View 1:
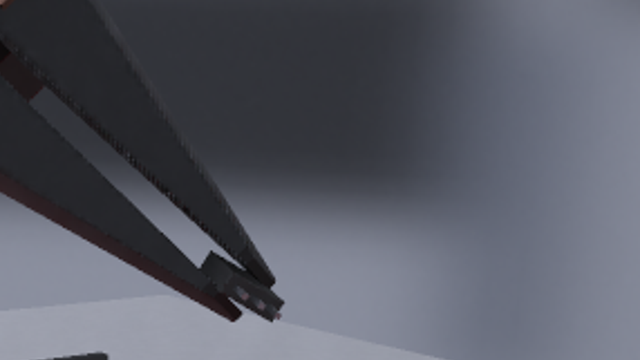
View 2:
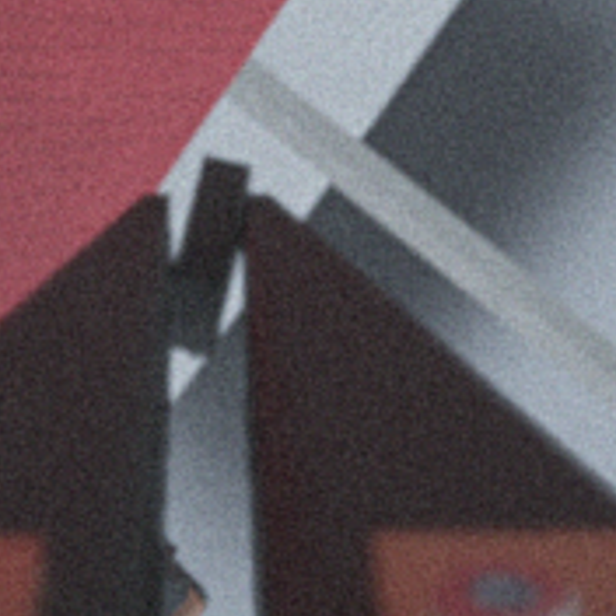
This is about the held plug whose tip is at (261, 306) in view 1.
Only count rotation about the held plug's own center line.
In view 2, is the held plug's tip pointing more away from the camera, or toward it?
Away
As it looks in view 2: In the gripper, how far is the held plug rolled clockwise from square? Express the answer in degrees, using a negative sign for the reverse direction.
14
